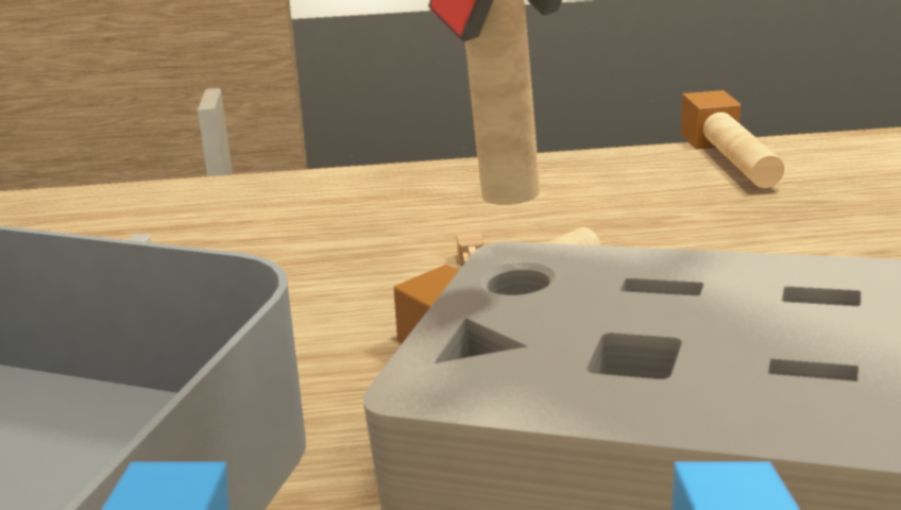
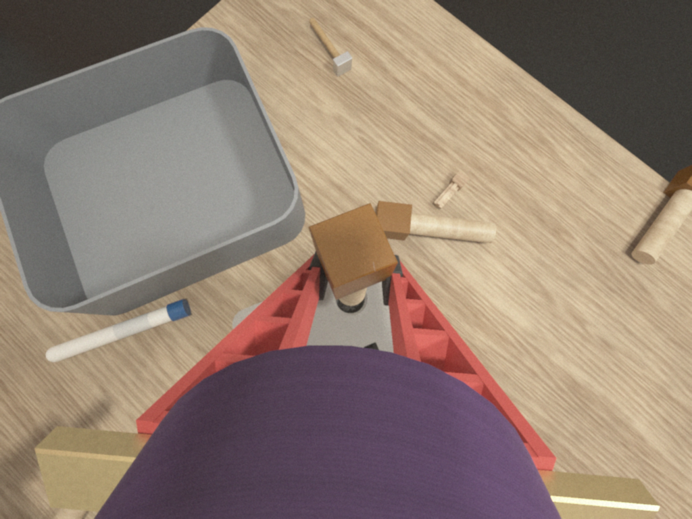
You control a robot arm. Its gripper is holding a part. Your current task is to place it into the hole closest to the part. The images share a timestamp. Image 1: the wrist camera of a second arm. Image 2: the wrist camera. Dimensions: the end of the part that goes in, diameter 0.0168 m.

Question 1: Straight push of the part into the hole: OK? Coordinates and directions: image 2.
Yes. It's lined up and straight, so guide it straight in.
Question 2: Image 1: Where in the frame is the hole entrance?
(517, 278)
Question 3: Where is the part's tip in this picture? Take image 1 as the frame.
(510, 194)
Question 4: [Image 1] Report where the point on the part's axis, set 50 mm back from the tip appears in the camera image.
(494, 21)
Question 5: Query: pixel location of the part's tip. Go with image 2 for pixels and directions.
(351, 291)
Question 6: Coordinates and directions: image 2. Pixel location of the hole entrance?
(350, 298)
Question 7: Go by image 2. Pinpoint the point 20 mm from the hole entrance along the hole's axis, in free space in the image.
(350, 293)
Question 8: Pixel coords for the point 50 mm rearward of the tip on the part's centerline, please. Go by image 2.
(351, 272)
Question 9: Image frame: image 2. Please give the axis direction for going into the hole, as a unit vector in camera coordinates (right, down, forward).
[0.01, 0.25, 0.97]
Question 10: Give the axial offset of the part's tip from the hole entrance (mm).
26.9 mm
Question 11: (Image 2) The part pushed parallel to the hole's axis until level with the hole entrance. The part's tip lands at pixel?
(350, 298)
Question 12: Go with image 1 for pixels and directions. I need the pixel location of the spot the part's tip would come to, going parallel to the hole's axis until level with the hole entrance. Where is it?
(518, 277)
